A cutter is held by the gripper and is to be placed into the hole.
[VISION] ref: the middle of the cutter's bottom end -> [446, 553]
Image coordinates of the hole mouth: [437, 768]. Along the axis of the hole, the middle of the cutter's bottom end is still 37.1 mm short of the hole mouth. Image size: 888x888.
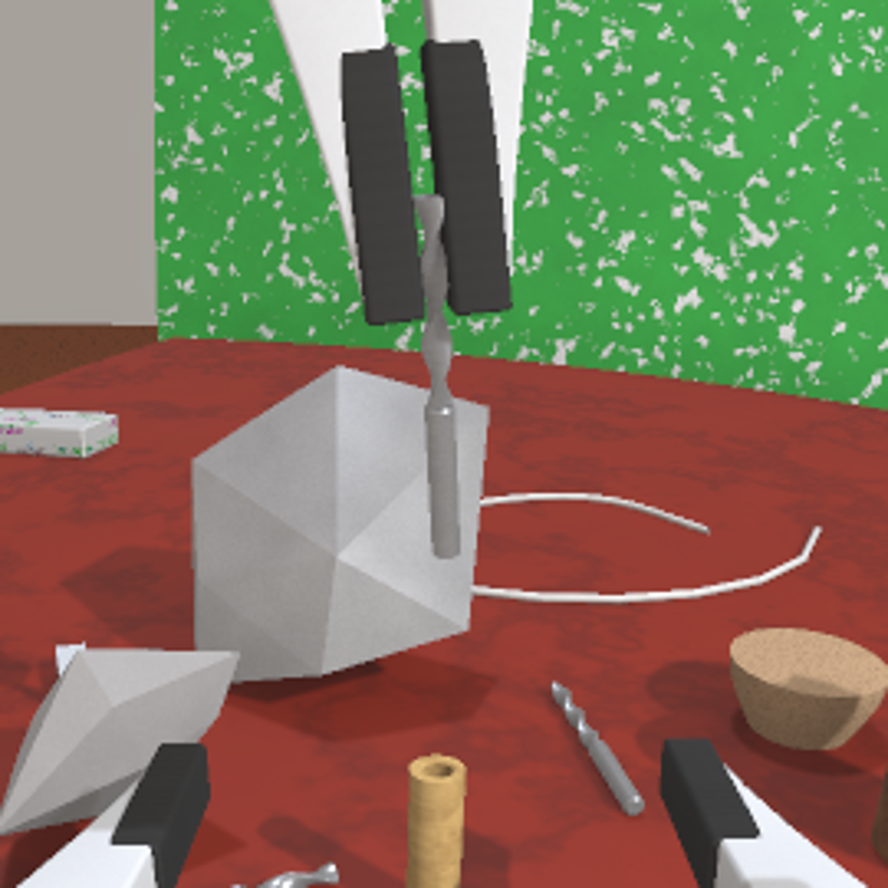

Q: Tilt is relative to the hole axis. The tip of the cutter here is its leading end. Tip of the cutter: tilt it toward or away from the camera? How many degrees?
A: Toward, 14.7°
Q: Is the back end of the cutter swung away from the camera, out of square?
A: No
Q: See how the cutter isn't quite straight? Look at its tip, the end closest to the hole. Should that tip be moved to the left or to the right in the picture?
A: Left
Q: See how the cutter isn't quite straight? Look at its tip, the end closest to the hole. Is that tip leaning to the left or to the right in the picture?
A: Right
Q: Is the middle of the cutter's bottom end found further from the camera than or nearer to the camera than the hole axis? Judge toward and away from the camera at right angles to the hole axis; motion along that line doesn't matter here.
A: further
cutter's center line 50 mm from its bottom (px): [432, 254]
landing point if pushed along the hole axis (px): [438, 758]
